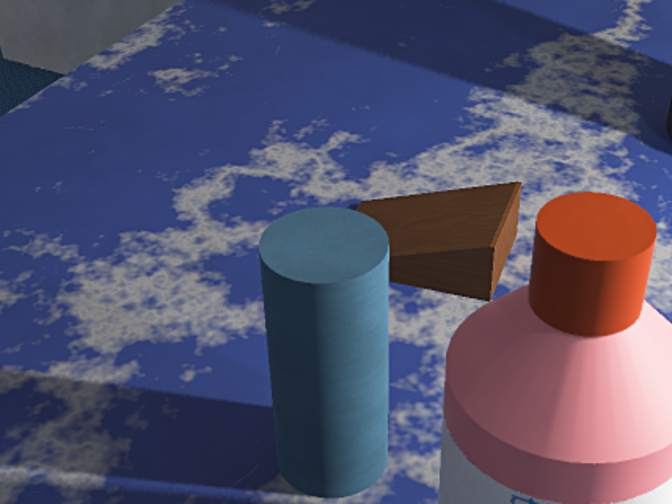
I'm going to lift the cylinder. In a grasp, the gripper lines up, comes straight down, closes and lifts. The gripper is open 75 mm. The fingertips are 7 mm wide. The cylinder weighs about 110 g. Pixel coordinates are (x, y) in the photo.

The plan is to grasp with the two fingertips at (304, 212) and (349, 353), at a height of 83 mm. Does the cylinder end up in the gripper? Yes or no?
Yes
